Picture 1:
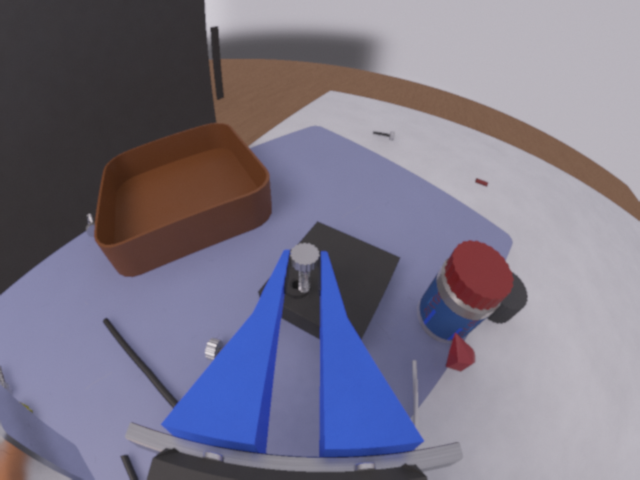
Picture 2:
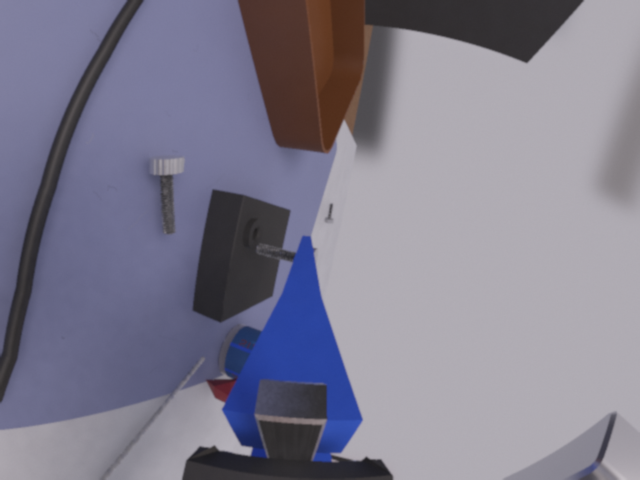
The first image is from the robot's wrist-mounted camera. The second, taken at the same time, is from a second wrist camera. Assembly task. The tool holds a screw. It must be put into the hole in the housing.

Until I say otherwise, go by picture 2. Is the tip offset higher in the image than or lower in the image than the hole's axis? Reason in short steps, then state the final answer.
Tip at (258, 248), hole at (256, 234)
Gap along the axis ≈ 4.5 mm
Pushed straight in, it lands at (251, 246)
Its miss has a component of 13.2 px down in the image
Scale that way ≈ 1.83 px/mm
Offset = 13.2 / 1.83 = 7.2 mm
=> lower
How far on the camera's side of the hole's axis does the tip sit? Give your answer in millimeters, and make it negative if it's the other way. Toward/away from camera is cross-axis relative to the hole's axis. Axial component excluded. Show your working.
Picture 2: tip at (258, 248), hole at (256, 234)
Picture 1: tip at (304, 288), hole at (297, 283)
Let g be the gap along the axis, d the offset away from picture 2's camera, and s the offset downward in picture 2
s ≈ 7.2 mm
In picture 2 it looks 3.0 mm out along the axis: 0.9 g + 0.43 d - 0.01 s = 3.0
In picture 1 it looks 4.1 mm across the axis (right is positive): 0.64 d + 0.77 s = 4.1
Solving: g = 4.5 mm, d = -2.3 mm
=> 2.3
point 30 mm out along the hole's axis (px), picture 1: (296, 252)
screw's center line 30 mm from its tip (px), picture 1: (304, 255)
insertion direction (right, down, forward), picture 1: [-0.06, 0.67, 0.74]
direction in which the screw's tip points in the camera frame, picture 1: [-0.06, 0.69, 0.72]
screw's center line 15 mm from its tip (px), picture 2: (284, 255)
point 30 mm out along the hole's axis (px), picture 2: (307, 247)
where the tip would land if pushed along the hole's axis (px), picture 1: (304, 292)
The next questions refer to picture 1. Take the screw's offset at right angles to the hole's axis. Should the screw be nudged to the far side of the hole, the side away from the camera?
Yes
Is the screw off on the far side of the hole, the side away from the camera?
No
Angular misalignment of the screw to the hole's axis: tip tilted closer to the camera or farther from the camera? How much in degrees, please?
closer, 2°
